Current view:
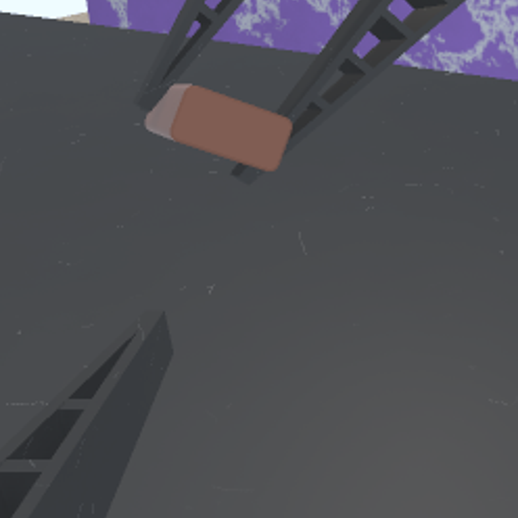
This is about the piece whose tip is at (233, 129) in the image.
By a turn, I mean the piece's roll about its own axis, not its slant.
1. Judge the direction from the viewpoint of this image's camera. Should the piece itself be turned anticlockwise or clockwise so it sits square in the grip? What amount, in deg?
Clockwise, 18°

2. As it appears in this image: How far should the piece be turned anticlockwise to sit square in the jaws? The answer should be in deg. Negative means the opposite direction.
-18
